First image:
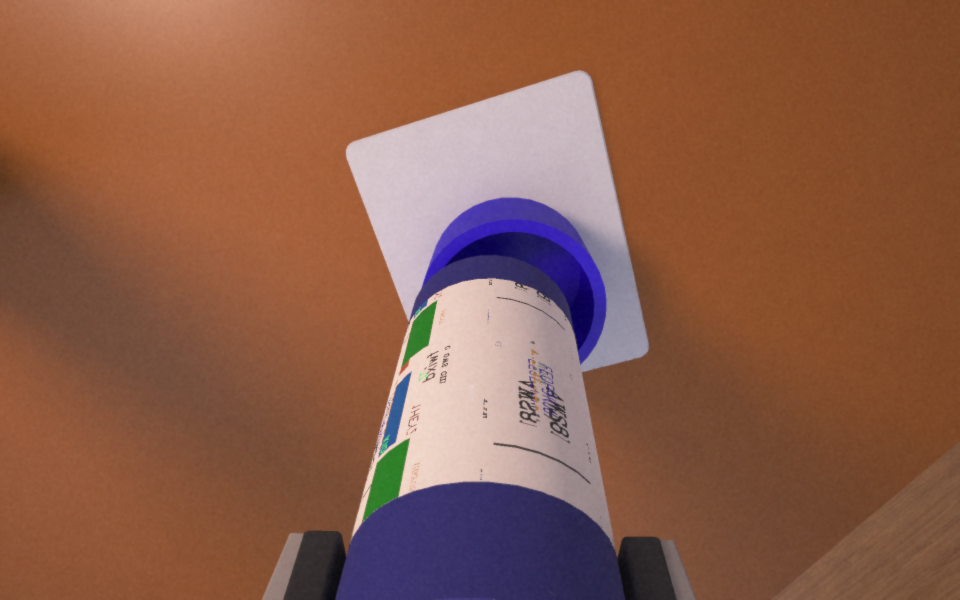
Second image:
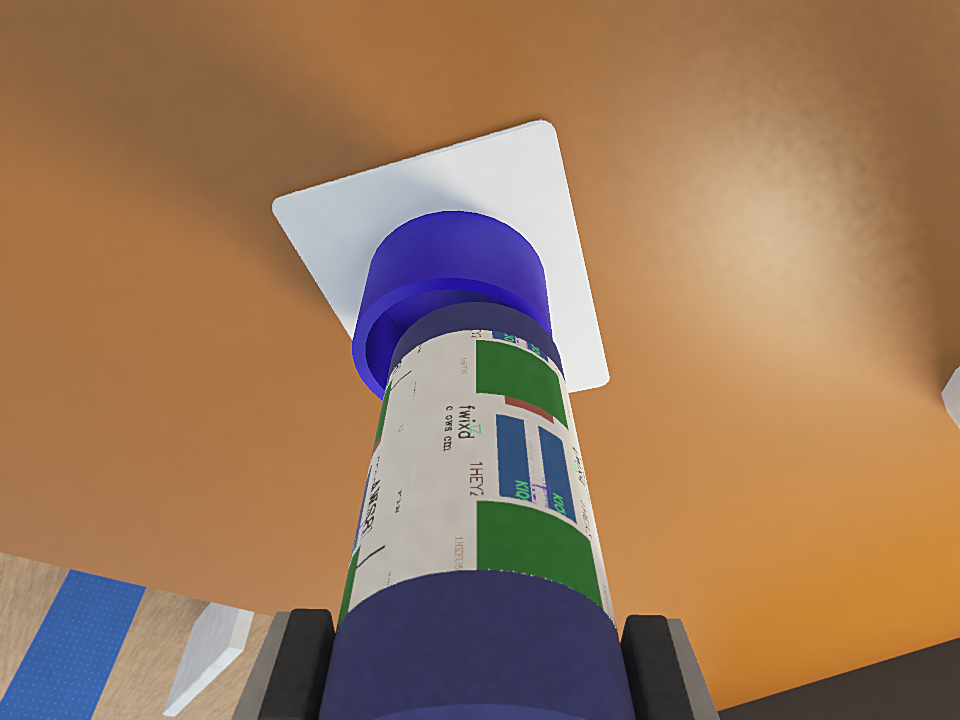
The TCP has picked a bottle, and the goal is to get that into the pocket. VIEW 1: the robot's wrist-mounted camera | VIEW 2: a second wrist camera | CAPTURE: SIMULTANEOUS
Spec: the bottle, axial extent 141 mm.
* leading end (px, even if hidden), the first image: (490, 323)
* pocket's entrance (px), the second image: (453, 359)
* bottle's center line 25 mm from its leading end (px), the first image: (489, 363)

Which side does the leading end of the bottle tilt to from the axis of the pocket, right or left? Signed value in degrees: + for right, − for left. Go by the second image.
0
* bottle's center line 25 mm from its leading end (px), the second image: (476, 419)
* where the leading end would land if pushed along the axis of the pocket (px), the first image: (490, 314)

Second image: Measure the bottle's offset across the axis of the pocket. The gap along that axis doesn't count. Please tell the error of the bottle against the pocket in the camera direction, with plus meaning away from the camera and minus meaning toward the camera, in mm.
-2 mm
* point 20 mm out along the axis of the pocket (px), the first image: (514, 332)
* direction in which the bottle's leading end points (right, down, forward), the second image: [-0.01, -0.57, 0.82]
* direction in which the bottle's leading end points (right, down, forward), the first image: [0.03, -0.51, 0.86]
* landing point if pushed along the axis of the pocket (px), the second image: (476, 356)

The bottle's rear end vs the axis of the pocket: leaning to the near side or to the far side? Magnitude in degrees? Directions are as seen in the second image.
9 deg to the near side

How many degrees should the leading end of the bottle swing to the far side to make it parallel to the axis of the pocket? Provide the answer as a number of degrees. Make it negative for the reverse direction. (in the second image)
-9
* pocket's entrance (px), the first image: (512, 311)
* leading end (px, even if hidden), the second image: (476, 373)
